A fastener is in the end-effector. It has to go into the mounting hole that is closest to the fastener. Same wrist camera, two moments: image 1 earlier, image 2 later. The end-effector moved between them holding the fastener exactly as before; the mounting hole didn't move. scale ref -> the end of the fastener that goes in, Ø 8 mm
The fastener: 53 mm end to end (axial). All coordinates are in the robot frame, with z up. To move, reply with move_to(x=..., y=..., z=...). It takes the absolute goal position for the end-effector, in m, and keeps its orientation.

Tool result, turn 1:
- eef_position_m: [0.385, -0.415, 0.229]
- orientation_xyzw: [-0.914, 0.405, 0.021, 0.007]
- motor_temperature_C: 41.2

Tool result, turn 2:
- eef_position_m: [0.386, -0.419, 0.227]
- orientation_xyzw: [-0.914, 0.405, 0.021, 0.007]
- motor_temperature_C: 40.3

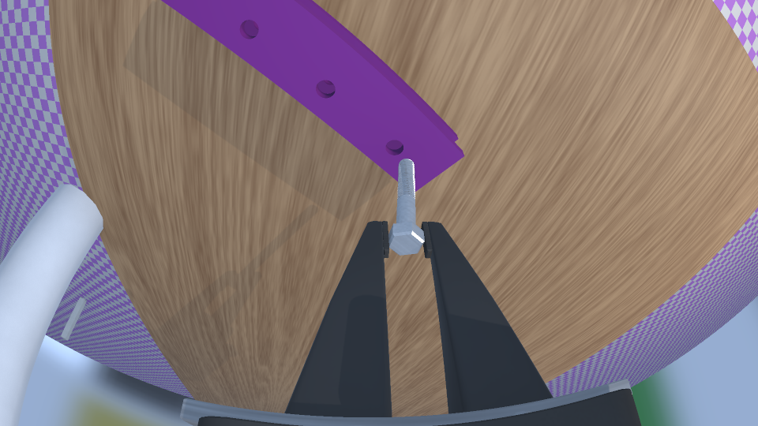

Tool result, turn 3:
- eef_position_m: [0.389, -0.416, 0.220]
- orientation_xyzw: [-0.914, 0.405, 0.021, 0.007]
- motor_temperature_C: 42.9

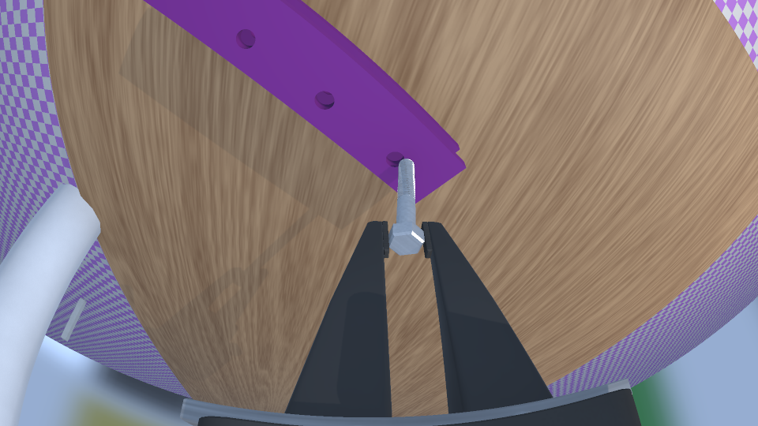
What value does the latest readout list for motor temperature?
42.9 C

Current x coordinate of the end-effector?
0.389

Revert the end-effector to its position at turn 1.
move_to(x=0.385, y=-0.415, z=0.229)

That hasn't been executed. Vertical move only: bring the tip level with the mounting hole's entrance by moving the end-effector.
move_to(x=0.389, y=-0.416, z=0.217)

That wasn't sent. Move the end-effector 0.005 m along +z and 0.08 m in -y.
move_to(x=0.389, y=-0.496, z=0.225)
